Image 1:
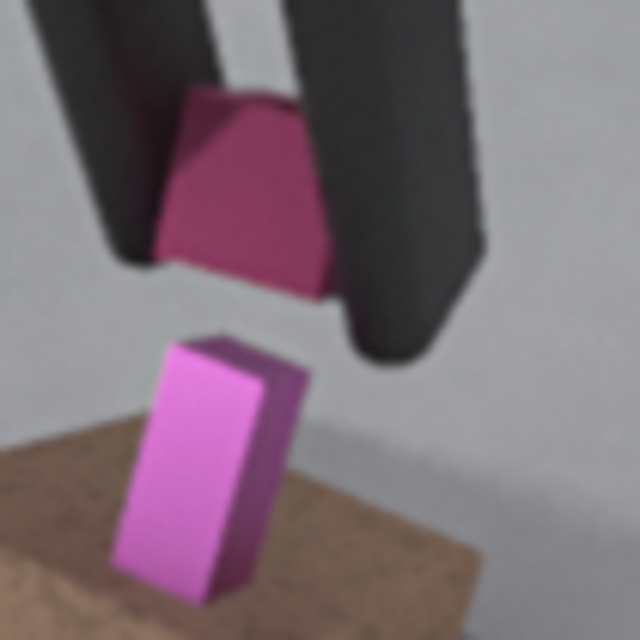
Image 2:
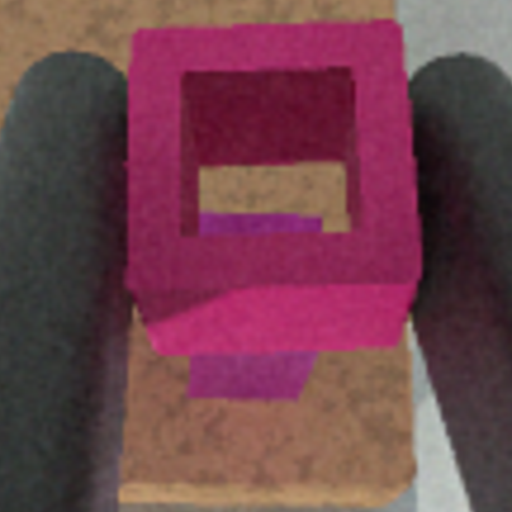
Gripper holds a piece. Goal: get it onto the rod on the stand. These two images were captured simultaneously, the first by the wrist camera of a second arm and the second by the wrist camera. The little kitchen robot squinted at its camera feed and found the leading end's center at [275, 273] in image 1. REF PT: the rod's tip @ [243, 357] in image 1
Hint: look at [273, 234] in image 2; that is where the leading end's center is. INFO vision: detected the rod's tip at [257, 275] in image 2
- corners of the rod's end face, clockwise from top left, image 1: [170, 343], [224, 332], [313, 370], [263, 383]
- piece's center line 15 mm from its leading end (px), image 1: [301, 145]
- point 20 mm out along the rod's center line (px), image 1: [289, 193]
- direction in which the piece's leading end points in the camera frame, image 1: [-0.21, 0.97, 0.14]
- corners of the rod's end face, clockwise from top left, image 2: [194, 211], [322, 215], [324, 341], [190, 338]
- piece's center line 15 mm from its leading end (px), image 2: [270, 170]
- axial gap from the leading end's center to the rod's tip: 11 mm
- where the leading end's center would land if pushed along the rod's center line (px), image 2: [265, 270]
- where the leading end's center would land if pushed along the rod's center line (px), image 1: [251, 359]
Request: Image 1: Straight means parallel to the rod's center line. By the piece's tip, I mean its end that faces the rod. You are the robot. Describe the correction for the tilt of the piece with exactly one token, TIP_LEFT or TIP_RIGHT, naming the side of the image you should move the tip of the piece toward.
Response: TIP_LEFT
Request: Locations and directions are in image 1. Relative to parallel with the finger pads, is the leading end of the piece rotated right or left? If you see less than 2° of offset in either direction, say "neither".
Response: right
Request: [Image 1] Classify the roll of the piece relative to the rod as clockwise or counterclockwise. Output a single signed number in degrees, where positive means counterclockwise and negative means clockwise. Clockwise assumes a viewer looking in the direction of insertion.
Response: 2
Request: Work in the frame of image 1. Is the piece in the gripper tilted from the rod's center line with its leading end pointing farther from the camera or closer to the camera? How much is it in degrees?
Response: closer, 2°
